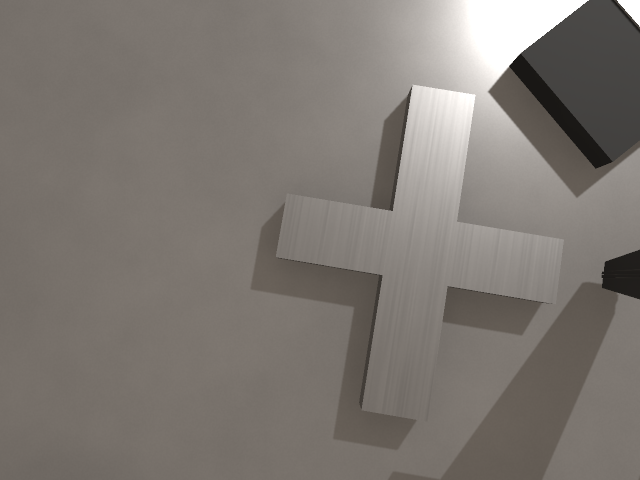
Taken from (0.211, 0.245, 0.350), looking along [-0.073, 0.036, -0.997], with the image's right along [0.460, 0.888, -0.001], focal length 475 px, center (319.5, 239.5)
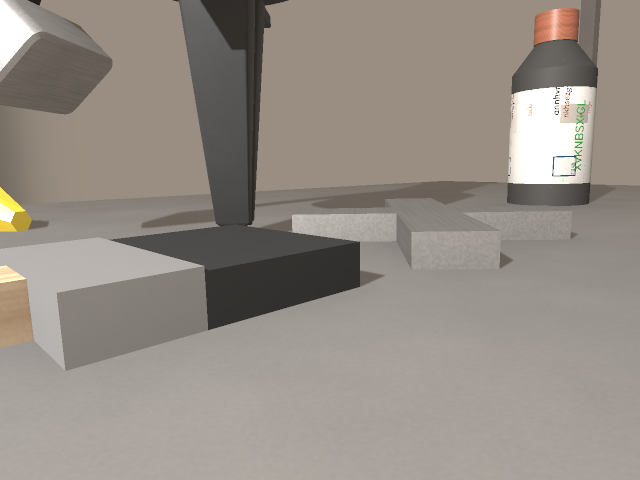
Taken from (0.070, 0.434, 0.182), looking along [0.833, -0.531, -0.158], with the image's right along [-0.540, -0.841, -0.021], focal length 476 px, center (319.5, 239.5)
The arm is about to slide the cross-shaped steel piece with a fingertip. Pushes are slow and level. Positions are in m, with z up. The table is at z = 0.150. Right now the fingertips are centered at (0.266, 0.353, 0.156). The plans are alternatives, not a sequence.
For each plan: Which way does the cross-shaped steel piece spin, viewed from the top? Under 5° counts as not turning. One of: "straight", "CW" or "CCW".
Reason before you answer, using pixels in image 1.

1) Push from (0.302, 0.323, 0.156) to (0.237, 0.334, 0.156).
Center of mass: (417, 249)
Path: (599, 391) to (542, 235)
Looking along the push, its line passes 0.050 m right of the center of mass.
Pushing on the right turns it counterclockwise.
Answer: CCW

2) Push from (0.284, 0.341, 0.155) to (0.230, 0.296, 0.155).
Center of mass: (417, 249)
Path: (615, 331) to (452, 262)
Looking along the push, its line passes 0.001 m right of the center of mass.
That leaves almost no lever to turn it.
Answer: straight

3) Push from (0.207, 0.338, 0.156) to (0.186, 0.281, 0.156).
Center of mass: (417, 249)
Path: (514, 166) to (371, 185)
Looking along the push, its line passes 0.029 m right of the center of mass.
Pushing on the right turns it counterclockwise.
Answer: CCW
